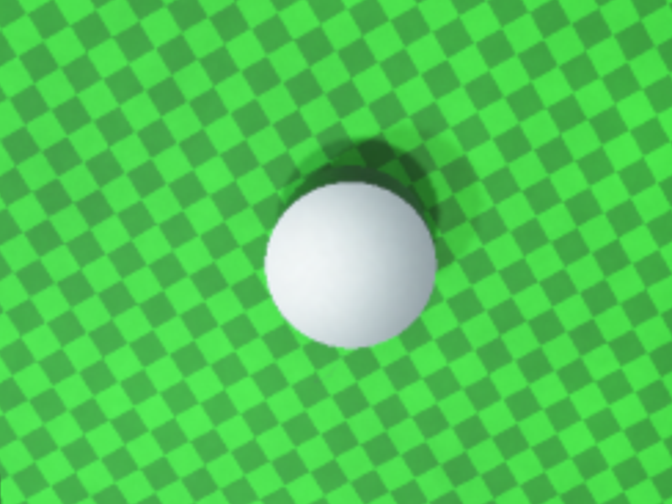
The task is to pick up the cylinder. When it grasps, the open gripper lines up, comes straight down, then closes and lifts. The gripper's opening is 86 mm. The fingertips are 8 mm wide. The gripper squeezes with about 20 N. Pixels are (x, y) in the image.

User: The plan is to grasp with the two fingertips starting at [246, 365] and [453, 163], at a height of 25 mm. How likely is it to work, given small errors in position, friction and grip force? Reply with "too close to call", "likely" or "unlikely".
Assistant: likely
